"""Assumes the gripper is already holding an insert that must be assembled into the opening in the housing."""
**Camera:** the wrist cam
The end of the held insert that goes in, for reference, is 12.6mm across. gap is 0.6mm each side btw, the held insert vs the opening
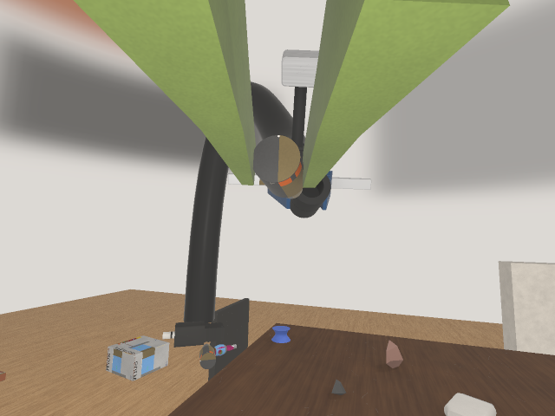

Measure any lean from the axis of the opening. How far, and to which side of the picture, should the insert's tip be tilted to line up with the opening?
11° to the left
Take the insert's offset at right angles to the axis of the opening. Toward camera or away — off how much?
6.9 mm toward the camera.
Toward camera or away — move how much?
6.9 mm away from the camera.
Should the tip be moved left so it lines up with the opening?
No
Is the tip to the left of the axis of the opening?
Yes
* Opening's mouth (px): (311, 185)
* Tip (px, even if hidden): (291, 187)
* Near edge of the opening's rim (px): (308, 197)
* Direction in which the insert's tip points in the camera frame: [0.18, 0.21, 0.96]
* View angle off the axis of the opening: 18°
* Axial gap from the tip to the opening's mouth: 7.1 mm
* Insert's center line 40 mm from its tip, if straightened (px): (296, 161)
